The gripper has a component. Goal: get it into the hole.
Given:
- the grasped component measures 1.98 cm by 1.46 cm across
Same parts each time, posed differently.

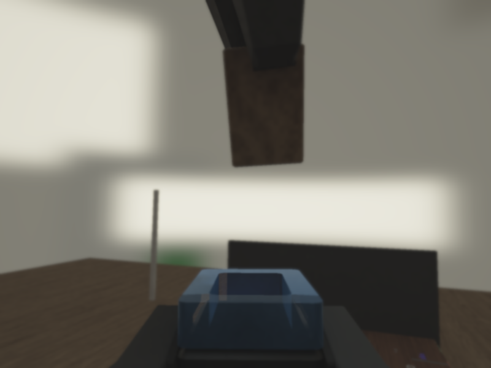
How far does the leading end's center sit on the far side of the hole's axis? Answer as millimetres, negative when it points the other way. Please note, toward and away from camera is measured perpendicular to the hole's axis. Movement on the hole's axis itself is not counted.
-0.7
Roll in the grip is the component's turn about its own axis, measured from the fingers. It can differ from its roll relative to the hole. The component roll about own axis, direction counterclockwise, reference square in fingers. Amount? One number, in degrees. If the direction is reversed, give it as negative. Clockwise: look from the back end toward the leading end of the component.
-1
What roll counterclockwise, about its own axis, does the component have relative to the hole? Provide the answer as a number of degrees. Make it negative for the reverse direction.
1
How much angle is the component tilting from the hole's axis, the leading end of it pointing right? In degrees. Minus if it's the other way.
3
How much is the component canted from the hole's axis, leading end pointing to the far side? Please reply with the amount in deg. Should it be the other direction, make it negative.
28
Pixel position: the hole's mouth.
(250, 282)
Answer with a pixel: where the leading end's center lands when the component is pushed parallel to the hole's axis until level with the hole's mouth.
(265, 283)
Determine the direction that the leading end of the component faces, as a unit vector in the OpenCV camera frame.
[0.06, 0.92, 0.40]
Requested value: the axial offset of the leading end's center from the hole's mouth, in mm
29.9 mm

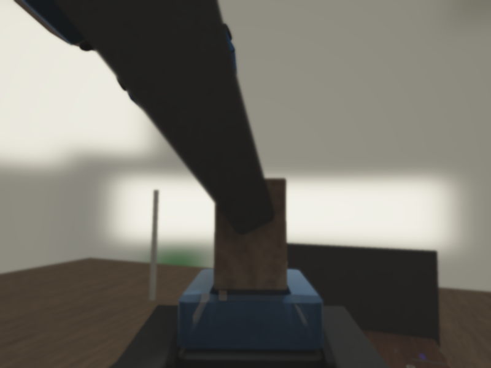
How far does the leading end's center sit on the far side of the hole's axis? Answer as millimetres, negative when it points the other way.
0.0
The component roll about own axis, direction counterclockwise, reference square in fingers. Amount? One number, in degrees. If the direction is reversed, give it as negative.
0
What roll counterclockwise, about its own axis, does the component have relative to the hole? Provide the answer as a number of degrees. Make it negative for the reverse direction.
0
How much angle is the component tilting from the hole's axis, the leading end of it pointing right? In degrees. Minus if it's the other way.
0
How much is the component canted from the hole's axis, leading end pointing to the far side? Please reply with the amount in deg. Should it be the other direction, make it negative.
0
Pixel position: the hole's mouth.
(250, 282)
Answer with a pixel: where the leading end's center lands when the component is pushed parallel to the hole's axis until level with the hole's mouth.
(250, 282)
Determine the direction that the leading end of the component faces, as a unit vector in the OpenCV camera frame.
[0.00, 1.00, -0.08]
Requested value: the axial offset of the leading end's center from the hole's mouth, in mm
0.5 mm

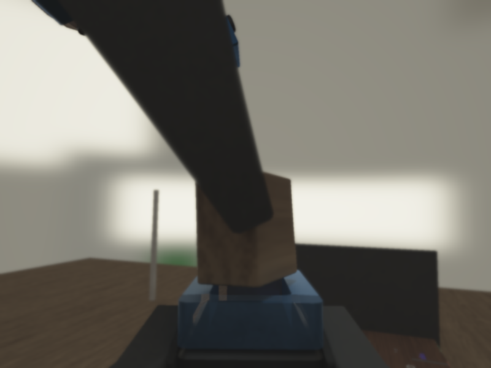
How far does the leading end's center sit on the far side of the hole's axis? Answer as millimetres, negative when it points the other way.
-2.2
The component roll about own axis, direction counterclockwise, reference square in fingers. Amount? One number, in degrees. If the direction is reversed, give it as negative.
-29
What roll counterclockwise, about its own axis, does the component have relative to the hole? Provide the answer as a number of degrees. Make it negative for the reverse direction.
-29
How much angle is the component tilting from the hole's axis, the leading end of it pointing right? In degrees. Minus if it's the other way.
3
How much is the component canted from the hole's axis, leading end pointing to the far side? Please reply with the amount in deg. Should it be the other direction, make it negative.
-3
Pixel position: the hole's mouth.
(250, 282)
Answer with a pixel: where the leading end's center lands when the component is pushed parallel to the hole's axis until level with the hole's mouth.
(250, 284)
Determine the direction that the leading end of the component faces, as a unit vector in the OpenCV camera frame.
[0.05, 0.99, -0.13]
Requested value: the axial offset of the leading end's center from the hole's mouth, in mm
1.4 mm

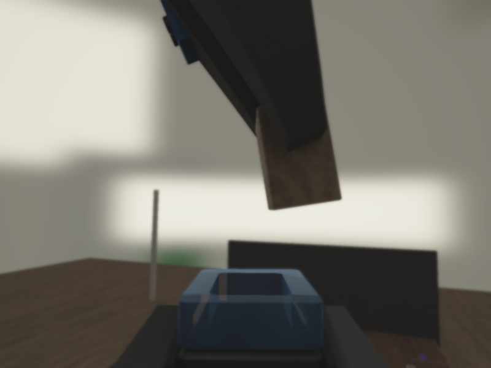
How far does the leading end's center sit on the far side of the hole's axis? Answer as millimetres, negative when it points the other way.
3.2
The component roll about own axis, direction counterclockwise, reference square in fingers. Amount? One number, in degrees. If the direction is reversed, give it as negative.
0
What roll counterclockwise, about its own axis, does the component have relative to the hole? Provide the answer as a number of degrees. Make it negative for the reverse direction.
0
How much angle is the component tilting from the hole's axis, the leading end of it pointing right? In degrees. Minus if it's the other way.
9
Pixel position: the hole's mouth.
(250, 282)
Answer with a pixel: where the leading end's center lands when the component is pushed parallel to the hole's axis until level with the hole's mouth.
(301, 280)
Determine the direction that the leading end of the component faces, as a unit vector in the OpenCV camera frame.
[0.15, 0.99, -0.08]
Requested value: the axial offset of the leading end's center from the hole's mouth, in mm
17.3 mm

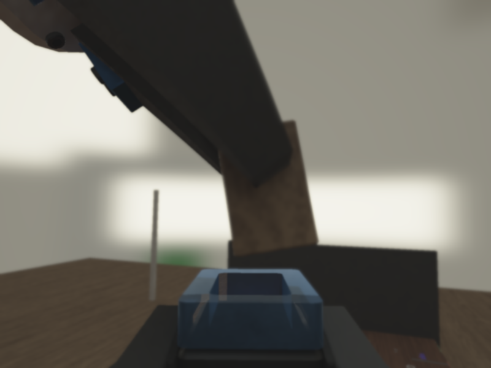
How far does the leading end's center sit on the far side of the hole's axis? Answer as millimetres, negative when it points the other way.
-9.8
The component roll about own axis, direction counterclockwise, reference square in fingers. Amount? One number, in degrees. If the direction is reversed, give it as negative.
0
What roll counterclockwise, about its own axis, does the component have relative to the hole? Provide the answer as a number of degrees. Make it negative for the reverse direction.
1
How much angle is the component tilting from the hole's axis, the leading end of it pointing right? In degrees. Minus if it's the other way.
9
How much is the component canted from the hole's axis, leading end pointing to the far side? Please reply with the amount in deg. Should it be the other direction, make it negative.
-5
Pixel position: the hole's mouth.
(250, 282)
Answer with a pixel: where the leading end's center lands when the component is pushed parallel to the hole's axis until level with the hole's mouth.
(272, 294)
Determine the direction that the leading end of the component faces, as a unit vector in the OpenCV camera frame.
[0.16, 0.97, -0.16]
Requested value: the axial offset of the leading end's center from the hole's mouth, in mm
8.8 mm

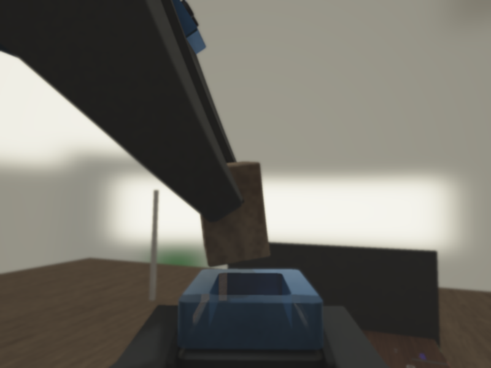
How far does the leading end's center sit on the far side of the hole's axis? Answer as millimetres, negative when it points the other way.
10.0
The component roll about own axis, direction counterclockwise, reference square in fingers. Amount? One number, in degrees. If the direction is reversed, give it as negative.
12
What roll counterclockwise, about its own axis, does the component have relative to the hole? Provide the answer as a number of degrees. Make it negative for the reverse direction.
11
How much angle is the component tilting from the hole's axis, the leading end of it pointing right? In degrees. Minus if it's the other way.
7
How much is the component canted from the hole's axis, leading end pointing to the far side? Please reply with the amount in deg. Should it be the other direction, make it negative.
10
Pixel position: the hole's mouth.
(250, 282)
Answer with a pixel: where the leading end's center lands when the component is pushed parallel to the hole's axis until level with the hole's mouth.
(233, 273)
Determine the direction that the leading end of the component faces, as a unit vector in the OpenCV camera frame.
[0.11, 0.99, 0.10]
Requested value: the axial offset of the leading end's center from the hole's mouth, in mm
5.8 mm

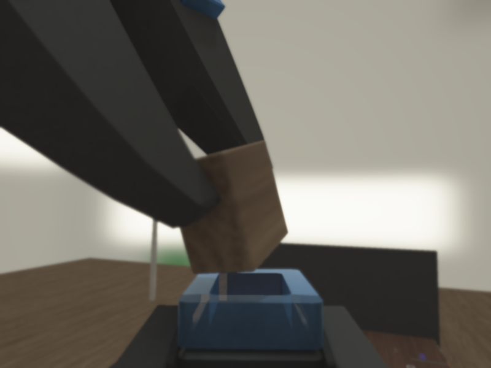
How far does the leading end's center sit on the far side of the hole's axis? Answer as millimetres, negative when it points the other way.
-3.5
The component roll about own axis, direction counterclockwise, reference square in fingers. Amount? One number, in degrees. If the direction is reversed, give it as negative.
0
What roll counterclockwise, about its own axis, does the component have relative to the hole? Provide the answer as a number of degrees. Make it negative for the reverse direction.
-28
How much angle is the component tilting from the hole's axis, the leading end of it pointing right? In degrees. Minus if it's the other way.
15
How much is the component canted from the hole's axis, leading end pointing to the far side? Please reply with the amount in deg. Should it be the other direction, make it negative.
12
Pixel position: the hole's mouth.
(250, 282)
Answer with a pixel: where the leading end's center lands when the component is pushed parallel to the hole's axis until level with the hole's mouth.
(244, 286)
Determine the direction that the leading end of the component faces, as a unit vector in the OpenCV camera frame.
[0.25, 0.96, 0.12]
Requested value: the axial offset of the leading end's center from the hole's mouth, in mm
7.1 mm

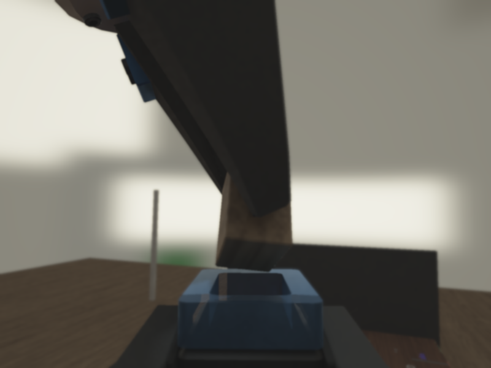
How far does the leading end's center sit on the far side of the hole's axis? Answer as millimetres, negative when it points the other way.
1.8
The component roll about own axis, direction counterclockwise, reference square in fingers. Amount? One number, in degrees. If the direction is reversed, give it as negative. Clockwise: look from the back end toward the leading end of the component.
-2
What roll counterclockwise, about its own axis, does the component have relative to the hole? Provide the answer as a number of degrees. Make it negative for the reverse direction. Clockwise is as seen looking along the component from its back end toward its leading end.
11
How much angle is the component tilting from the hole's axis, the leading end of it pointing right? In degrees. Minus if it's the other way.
-2
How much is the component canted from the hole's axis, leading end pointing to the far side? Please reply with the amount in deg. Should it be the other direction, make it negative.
-28
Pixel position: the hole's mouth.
(250, 282)
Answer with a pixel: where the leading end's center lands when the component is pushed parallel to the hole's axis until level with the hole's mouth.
(250, 280)
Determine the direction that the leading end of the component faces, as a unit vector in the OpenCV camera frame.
[-0.04, 0.84, -0.54]
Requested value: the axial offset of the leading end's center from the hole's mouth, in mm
5.3 mm
